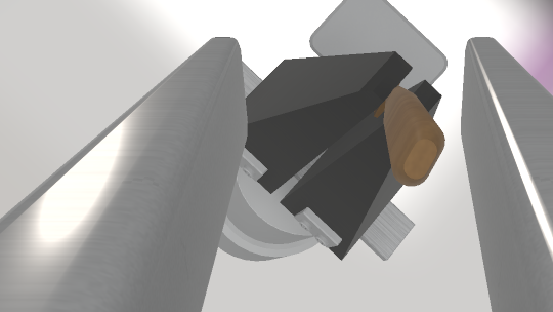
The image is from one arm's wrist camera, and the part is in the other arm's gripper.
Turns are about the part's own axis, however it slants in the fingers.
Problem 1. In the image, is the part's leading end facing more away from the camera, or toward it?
toward
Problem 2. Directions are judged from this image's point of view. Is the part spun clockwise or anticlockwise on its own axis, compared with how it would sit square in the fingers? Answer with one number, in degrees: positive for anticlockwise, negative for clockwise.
14.0
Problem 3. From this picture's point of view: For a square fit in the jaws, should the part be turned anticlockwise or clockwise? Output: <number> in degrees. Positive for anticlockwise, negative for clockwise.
-14.0
